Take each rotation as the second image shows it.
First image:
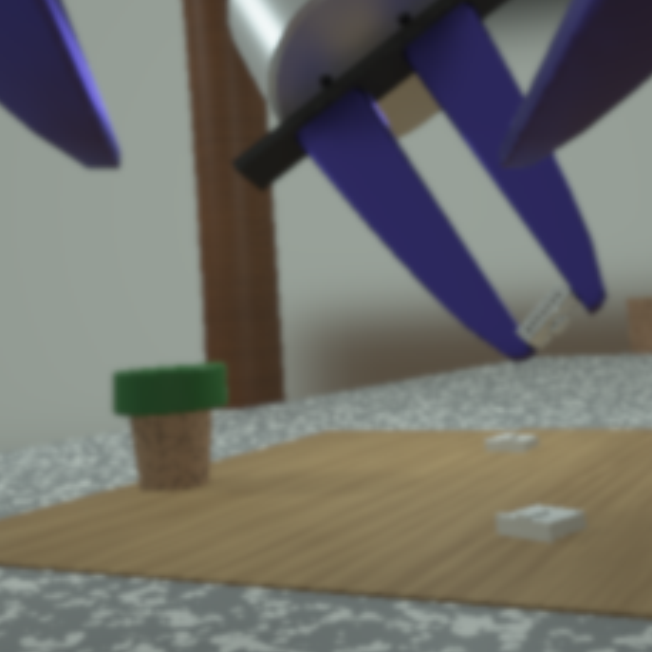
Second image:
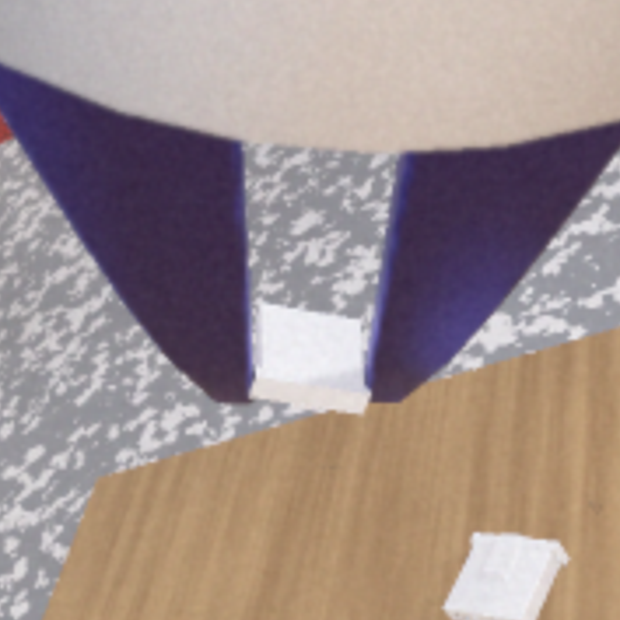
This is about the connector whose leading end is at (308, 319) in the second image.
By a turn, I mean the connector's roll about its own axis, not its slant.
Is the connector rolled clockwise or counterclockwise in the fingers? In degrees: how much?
Clockwise, 14°
